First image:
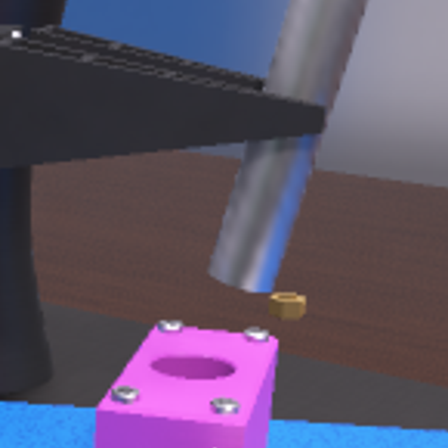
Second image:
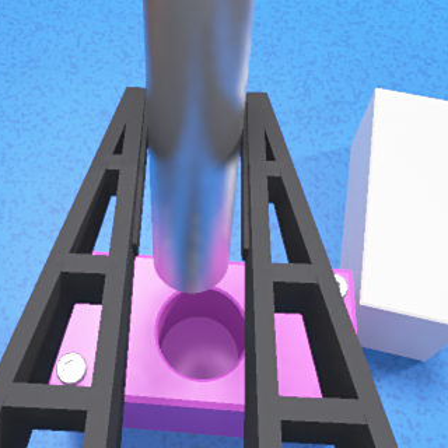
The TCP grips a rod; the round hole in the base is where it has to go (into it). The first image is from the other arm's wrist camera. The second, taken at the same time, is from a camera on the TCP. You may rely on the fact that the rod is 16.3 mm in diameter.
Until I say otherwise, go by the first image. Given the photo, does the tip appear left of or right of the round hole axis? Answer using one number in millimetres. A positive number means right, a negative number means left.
9.7
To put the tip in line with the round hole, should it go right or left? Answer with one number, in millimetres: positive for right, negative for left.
-9.7
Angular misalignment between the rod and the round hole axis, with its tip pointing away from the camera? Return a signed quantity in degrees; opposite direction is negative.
1
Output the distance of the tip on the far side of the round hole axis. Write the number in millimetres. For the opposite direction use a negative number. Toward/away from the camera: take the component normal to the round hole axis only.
2.3
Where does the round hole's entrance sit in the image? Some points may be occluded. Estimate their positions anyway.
(192, 365)
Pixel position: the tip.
(240, 279)
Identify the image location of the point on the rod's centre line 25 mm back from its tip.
(273, 175)
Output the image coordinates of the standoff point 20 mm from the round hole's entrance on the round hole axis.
(199, 283)
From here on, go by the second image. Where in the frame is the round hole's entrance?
(201, 331)
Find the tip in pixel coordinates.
(191, 258)
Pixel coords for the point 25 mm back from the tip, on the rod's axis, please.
(193, 184)
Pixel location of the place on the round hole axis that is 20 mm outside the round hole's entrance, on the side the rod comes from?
(204, 305)
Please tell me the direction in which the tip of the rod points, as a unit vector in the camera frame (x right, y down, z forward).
[-0.01, 0.73, 0.68]
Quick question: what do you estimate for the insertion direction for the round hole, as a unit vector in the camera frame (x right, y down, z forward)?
[0.00, 0.57, 0.82]
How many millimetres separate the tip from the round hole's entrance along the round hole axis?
21.0 mm
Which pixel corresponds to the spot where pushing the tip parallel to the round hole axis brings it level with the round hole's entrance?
(189, 290)
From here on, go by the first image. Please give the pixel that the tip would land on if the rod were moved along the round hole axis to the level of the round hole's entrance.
(232, 365)
